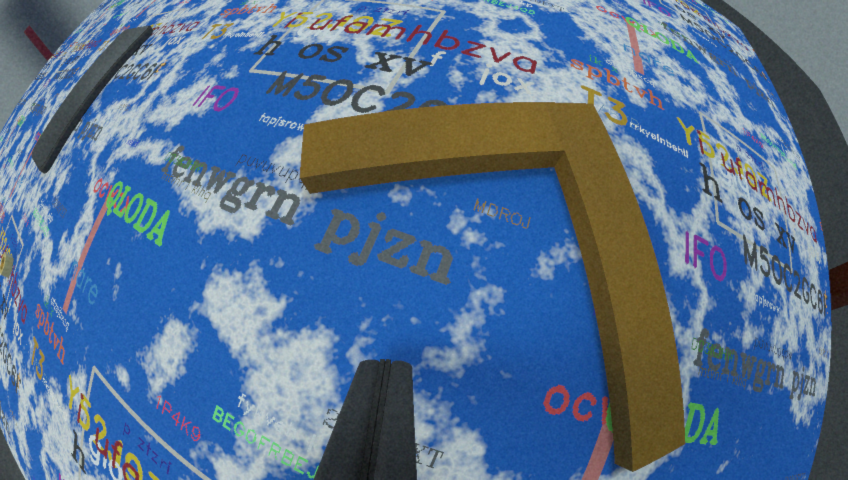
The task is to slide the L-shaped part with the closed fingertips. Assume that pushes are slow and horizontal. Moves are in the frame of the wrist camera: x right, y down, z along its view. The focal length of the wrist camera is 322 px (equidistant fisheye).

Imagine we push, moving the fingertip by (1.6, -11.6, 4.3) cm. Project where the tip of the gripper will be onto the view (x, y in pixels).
(438, 49)

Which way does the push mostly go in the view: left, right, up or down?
up

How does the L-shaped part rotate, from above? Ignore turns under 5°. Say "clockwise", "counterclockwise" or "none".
clockwise

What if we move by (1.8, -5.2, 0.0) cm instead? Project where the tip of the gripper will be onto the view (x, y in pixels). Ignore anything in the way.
(454, 166)
